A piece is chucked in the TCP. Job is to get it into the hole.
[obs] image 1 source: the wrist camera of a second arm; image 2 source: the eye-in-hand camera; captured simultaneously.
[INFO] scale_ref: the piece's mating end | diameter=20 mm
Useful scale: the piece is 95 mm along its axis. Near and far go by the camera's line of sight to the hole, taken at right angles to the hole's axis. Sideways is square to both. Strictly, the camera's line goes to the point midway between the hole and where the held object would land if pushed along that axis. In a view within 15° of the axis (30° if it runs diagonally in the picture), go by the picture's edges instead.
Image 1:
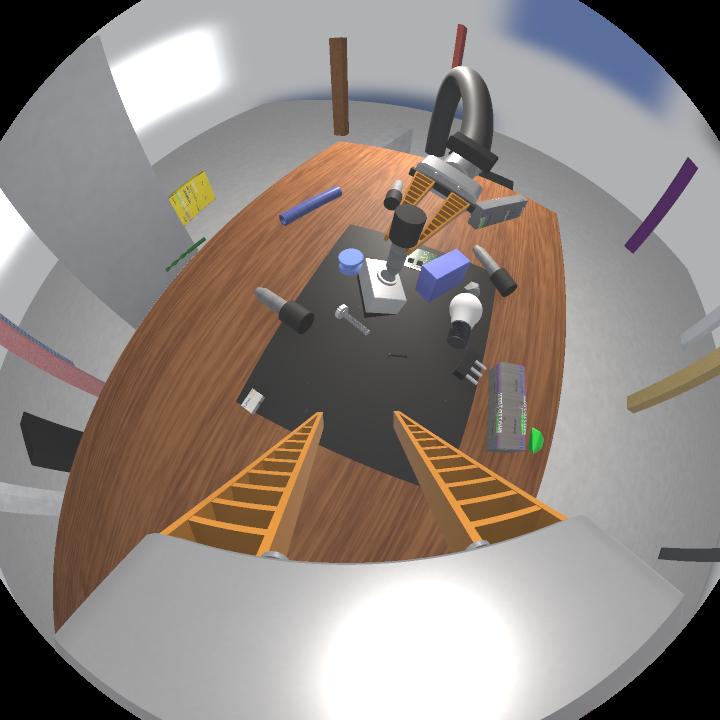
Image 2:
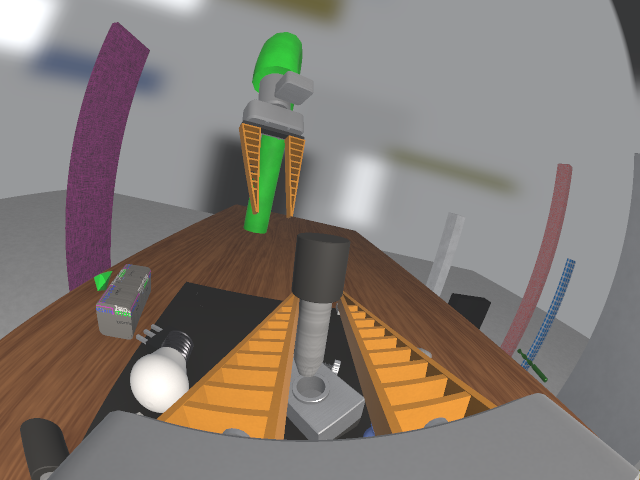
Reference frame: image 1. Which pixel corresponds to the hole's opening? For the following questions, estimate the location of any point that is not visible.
(388, 275)
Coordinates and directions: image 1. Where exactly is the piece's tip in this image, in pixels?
(392, 271)
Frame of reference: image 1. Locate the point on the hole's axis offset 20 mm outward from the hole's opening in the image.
(394, 265)
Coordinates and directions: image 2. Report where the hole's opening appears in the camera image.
(310, 386)
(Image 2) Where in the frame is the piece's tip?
(306, 371)
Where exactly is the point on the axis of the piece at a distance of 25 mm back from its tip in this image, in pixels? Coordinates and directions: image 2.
(310, 342)
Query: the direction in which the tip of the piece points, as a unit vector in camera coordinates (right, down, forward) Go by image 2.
[-0.12, 0.98, 0.17]
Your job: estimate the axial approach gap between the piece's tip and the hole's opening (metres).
0.013
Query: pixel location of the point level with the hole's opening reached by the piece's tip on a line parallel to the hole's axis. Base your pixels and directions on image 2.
(307, 381)
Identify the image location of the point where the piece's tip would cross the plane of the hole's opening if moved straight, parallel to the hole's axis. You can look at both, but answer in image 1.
(388, 278)
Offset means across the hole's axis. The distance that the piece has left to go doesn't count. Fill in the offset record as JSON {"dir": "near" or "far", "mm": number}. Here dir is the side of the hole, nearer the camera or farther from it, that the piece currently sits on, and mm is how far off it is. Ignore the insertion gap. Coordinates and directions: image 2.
{"dir": "far", "mm": 4}
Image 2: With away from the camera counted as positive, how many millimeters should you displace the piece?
-4 mm
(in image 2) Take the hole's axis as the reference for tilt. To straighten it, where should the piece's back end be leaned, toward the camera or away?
It should be leaned toward the camera.
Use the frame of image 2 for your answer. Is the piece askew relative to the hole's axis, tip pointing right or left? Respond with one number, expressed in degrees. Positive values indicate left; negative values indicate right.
7
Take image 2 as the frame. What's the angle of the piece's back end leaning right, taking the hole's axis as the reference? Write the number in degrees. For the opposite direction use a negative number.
7
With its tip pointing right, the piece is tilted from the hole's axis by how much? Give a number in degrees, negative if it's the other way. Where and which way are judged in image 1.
8
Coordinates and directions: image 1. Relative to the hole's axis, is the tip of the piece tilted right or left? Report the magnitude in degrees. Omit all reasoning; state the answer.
8° right
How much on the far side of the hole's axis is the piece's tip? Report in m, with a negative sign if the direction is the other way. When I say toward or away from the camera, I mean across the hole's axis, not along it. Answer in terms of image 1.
-0.004
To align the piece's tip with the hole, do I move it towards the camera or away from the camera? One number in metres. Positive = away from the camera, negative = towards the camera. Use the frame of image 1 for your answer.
0.004
